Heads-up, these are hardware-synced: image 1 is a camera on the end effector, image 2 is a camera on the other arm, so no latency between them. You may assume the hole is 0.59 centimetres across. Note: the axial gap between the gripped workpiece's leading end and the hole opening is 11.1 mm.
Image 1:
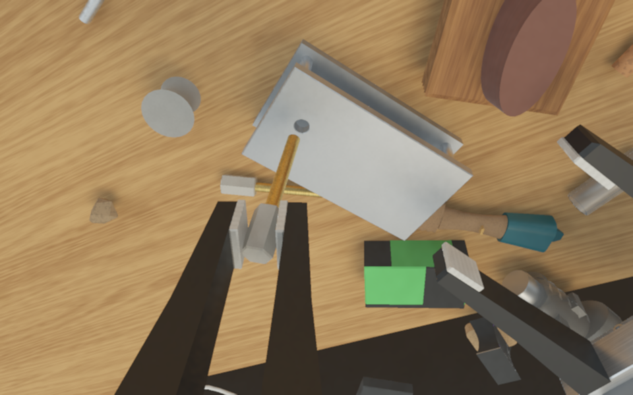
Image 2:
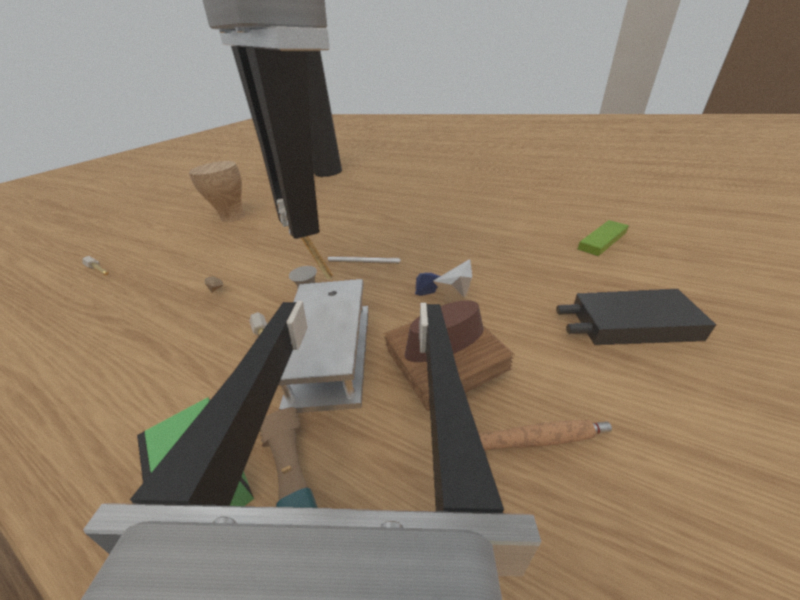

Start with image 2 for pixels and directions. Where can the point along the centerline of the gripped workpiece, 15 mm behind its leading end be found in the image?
[318, 259]
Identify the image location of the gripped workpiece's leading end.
[330, 277]
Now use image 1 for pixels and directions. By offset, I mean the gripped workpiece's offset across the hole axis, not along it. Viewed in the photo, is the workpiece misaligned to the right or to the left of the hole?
Left
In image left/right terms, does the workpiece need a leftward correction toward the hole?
No
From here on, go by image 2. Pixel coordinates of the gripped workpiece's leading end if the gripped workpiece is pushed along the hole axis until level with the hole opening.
[333, 291]
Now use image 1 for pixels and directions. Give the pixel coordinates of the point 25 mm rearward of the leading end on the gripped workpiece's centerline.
[277, 189]
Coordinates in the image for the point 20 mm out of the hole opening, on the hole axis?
[295, 154]
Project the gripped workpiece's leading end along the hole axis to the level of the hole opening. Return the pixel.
[297, 122]
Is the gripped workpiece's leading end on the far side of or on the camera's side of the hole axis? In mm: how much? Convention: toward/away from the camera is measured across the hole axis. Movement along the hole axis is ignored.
1 mm to the camera's side
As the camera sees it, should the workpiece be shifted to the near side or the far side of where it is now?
the far side
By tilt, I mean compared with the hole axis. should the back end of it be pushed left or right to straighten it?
right
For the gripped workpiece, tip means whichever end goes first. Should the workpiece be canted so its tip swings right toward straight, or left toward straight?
Left
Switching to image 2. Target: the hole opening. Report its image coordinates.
[332, 293]
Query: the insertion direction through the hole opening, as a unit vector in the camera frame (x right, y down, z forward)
[0.08, 0.79, 0.61]
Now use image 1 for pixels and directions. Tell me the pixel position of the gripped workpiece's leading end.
[294, 137]
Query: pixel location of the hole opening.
[301, 126]
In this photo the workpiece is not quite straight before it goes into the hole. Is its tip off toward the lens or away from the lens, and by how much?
Toward the lens, 16°
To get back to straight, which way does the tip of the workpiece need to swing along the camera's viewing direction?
Away from the camera
